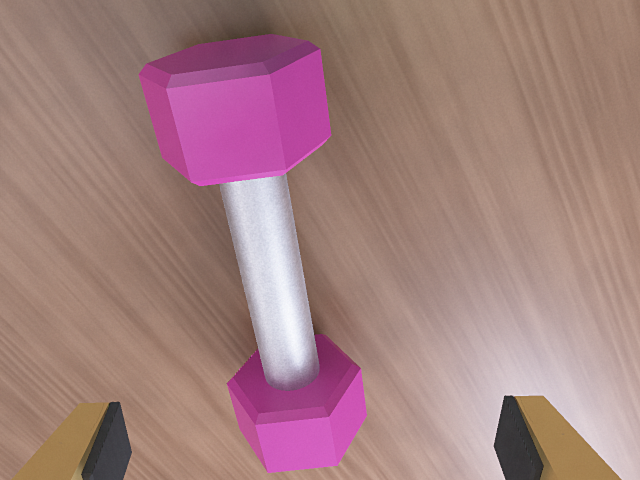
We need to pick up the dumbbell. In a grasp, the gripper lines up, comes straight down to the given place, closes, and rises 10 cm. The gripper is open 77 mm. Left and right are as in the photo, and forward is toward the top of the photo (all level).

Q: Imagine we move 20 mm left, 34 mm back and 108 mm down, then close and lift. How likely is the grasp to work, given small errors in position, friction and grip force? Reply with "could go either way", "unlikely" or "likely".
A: could go either way

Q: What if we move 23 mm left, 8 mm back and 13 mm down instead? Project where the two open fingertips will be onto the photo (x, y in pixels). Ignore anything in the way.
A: [49, 407] and [379, 402]

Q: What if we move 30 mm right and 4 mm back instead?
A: [274, 439] and [635, 433]
